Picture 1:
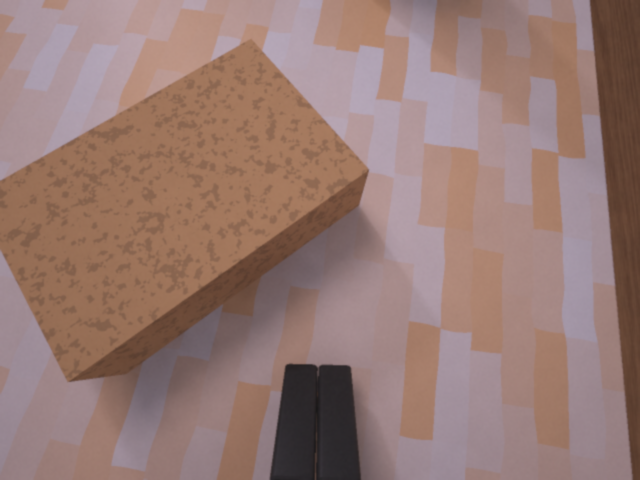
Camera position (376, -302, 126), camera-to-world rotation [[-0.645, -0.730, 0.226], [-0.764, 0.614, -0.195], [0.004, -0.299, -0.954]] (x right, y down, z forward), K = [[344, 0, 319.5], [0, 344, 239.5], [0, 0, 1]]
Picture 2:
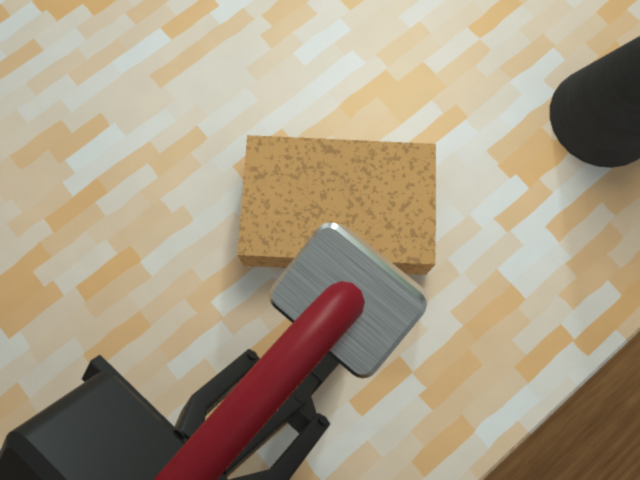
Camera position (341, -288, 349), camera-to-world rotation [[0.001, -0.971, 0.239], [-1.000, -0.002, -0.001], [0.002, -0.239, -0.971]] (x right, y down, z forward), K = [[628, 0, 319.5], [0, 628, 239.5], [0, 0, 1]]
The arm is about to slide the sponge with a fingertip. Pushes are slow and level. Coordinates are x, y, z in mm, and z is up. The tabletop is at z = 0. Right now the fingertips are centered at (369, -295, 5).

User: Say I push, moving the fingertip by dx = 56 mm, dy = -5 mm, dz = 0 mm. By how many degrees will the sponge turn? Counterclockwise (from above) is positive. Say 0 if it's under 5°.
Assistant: 0

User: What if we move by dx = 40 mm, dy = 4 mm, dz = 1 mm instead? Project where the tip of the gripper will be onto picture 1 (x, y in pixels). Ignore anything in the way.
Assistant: (236, 294)
